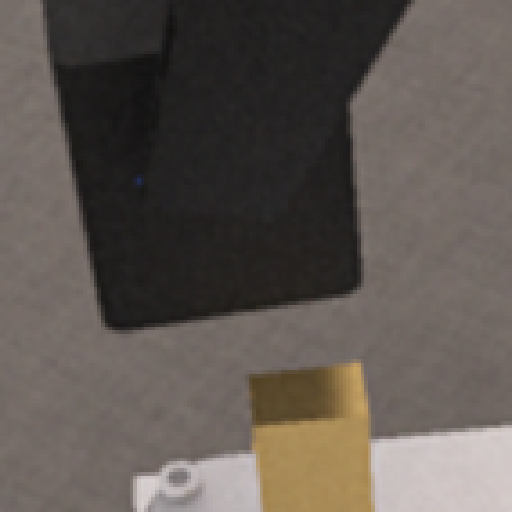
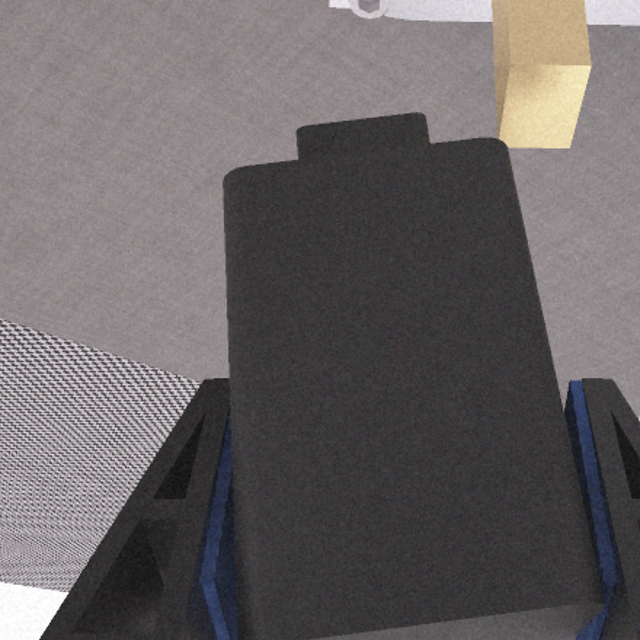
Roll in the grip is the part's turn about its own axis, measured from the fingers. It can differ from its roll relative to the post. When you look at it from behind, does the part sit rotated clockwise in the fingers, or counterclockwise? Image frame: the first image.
counterclockwise

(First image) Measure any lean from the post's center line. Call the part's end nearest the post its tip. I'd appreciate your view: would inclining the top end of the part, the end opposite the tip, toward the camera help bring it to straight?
No

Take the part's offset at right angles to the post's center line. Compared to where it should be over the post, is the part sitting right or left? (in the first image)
left

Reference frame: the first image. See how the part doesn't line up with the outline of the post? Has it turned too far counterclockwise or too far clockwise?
counterclockwise

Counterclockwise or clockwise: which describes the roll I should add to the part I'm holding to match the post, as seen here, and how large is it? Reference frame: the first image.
Clockwise, 3°.

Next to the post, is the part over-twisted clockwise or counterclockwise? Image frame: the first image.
counterclockwise

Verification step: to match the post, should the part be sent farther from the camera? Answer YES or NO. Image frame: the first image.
NO
